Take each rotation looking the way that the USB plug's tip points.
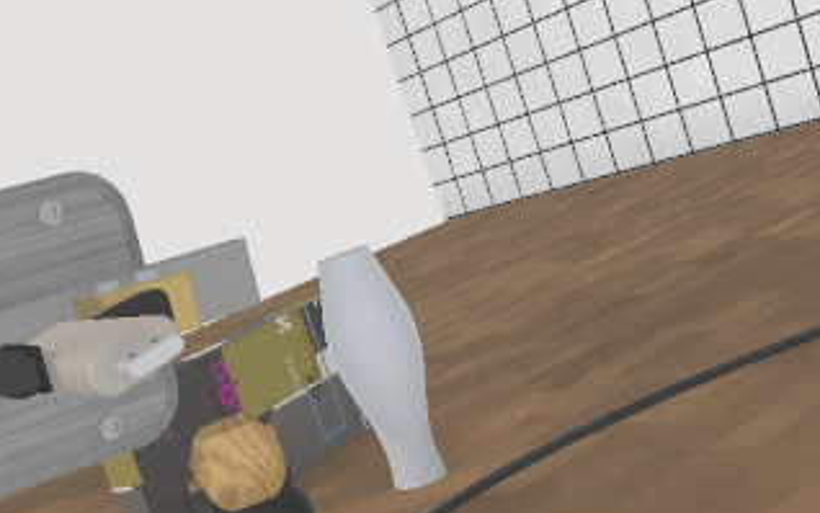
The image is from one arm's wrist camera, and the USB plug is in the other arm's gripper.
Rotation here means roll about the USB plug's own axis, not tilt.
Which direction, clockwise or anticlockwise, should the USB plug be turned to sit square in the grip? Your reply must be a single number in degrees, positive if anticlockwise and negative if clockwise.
+14.7
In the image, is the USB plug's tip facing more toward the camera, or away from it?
Toward
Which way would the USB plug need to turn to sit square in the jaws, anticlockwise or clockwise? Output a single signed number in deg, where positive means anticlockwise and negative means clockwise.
+14.7
